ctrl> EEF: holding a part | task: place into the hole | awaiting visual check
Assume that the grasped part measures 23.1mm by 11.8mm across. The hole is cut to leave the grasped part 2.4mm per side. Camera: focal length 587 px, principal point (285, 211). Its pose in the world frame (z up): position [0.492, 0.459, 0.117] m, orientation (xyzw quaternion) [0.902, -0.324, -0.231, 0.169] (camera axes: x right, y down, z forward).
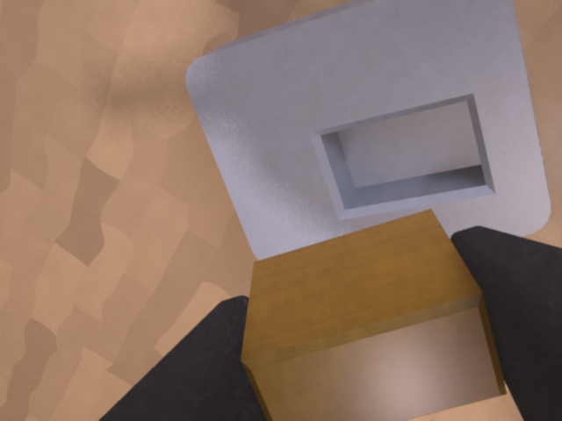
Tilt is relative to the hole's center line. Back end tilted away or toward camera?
toward
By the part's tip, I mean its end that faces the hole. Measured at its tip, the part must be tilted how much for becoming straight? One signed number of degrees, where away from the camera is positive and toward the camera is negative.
-11°
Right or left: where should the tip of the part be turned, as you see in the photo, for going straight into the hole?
right
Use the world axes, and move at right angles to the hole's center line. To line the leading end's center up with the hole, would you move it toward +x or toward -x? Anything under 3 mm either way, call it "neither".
neither
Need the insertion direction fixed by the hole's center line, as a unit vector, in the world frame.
[0.00, 0.00, -1.00]
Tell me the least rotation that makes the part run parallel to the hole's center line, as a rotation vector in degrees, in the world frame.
[-7, -17, 0]
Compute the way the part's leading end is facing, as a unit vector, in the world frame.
[-0.29, 0.12, -0.95]
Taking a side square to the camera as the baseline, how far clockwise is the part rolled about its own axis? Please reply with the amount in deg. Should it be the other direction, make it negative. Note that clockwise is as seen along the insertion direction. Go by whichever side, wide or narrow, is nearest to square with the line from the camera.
-6
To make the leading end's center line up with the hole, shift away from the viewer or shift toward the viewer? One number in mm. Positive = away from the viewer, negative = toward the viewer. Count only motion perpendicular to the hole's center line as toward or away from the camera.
1.0
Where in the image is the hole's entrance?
(399, 162)
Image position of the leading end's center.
(353, 272)
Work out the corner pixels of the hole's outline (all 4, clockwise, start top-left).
(318, 137), (466, 103), (485, 188), (343, 212)
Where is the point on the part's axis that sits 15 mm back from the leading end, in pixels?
(367, 338)
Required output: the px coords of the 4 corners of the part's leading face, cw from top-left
(262, 262), (425, 213), (443, 282), (287, 326)
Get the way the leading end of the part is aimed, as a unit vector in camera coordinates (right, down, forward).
[0.01, -0.37, 0.93]
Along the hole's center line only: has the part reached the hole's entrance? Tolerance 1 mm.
no
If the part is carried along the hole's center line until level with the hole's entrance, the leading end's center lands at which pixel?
(398, 156)
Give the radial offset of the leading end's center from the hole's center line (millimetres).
1.2
